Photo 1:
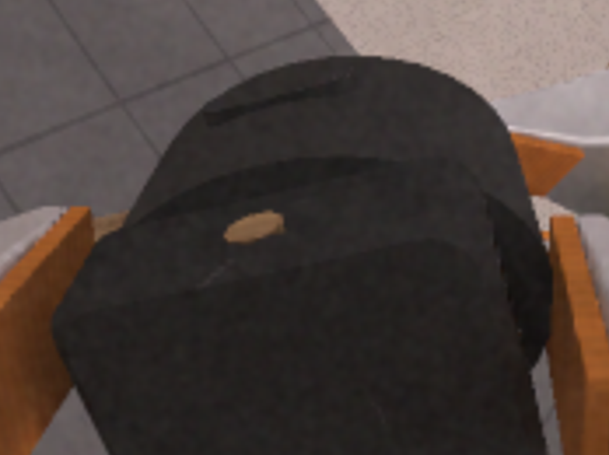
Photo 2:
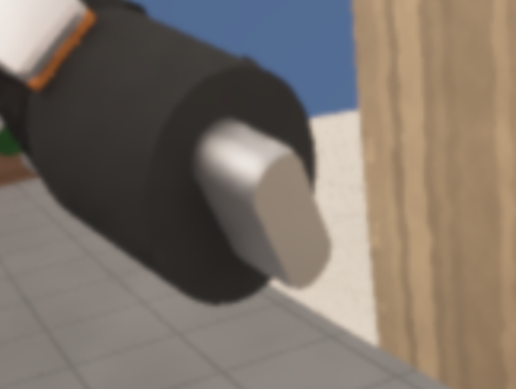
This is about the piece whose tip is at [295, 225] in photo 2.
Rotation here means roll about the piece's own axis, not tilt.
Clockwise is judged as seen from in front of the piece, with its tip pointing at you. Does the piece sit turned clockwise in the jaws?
Yes
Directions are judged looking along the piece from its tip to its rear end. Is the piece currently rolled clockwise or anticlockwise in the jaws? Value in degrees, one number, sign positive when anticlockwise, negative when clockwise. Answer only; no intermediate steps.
-13.9
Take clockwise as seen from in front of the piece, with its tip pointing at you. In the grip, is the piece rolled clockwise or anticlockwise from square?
Clockwise
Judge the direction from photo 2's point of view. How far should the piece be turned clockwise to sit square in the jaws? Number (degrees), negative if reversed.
-13.9
